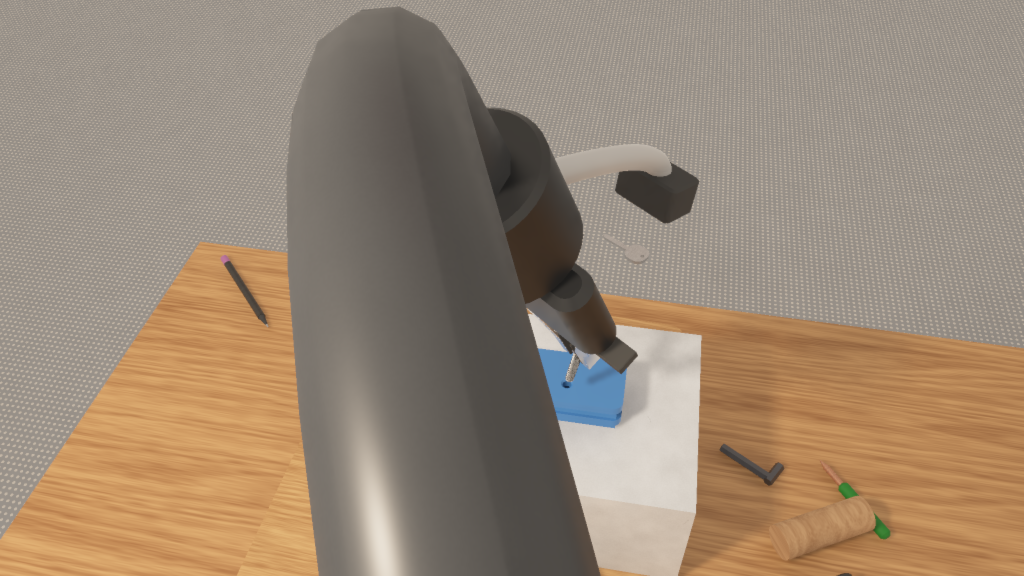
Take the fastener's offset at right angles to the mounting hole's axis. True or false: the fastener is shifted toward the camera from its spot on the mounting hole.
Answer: True
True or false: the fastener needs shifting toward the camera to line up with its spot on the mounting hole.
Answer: False
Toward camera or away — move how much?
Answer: 11 mm away from the camera.
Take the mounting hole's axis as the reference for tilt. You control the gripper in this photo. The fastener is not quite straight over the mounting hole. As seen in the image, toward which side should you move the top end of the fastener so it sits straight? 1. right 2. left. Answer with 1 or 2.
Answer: 2
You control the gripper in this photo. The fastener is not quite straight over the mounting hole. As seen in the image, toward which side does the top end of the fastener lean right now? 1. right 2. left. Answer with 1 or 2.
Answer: 1
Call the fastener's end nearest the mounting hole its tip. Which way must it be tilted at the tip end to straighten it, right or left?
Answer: right
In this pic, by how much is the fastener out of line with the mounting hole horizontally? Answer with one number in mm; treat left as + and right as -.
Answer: -1 mm
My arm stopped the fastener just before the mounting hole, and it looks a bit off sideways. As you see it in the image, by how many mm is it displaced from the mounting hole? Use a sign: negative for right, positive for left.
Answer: -1 mm
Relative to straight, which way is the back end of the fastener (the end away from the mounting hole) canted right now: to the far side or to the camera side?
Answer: Camera side
